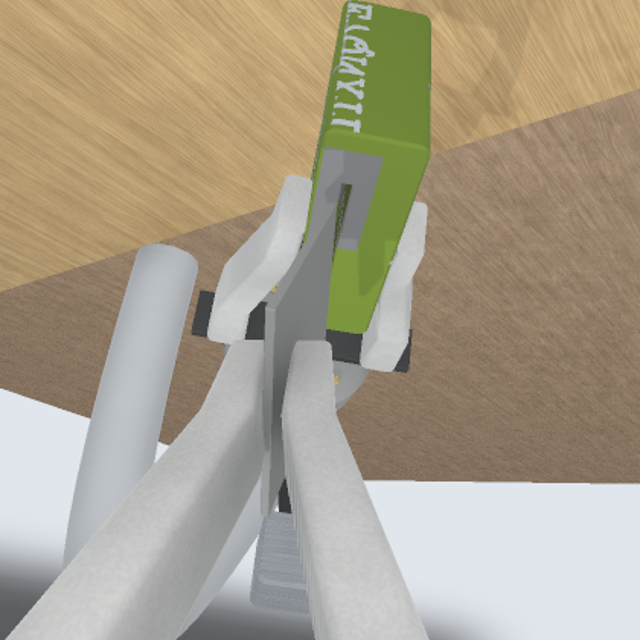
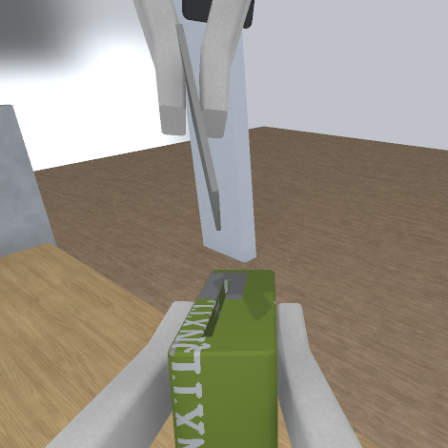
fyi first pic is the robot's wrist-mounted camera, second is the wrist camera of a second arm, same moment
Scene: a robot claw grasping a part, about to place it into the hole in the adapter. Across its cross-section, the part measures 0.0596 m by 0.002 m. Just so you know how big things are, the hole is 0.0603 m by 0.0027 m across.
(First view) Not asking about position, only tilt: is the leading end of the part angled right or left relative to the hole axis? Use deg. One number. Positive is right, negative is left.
10
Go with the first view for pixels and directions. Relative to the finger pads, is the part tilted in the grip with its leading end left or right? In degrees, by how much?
right, 11 degrees
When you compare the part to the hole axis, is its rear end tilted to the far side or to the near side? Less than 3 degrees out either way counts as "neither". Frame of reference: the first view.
near side
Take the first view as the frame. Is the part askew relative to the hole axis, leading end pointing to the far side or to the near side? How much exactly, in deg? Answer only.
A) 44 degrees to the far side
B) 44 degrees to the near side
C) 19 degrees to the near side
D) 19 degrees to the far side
D
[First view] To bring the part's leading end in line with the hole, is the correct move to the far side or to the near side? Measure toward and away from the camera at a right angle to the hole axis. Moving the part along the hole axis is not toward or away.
far side
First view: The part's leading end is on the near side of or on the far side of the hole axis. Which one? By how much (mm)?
near side, 13.2 mm
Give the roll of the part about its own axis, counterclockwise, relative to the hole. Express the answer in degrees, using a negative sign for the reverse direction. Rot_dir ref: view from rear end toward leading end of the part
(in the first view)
8
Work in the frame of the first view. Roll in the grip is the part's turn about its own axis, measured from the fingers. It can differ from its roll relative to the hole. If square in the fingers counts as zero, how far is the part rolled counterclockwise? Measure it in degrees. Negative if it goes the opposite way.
-5
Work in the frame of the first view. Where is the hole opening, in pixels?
(330, 254)
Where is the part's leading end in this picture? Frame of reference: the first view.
(325, 302)
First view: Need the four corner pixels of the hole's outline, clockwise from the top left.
(342, 184), (352, 186), (320, 311), (312, 309)
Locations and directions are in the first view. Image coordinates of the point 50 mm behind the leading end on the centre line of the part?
(267, 422)
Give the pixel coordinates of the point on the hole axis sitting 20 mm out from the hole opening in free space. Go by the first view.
(324, 305)
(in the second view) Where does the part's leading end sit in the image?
(217, 214)
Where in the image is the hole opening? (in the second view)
(219, 302)
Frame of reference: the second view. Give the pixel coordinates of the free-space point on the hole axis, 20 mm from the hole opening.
(216, 245)
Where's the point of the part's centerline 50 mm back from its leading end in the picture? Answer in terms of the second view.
(188, 81)
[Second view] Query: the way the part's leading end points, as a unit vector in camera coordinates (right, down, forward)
[0.22, 0.98, -0.03]
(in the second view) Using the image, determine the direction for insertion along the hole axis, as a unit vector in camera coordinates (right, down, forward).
[0.00, 0.96, 0.28]
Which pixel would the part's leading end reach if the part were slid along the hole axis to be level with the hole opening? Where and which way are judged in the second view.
(220, 291)
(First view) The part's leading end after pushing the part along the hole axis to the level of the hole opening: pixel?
(334, 226)
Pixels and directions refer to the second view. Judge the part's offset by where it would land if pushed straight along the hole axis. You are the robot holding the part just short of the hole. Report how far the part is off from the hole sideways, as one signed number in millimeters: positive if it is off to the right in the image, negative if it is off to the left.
+0.8 mm
